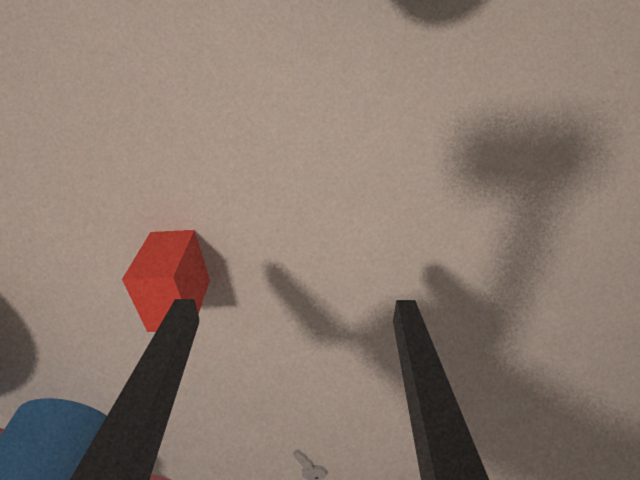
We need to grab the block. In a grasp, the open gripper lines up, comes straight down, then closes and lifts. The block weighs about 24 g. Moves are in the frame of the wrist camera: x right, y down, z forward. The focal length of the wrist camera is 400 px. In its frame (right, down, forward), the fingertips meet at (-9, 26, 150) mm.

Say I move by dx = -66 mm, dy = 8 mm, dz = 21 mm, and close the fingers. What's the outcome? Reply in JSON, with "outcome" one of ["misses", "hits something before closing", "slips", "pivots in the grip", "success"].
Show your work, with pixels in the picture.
Open fingertips: (58, 318) and (231, 319)
Their height above the table: 46 mm
Way in: clear.
Between the pads: nothing. They close 11 mm short of it.
Answer: {"outcome": "misses"}
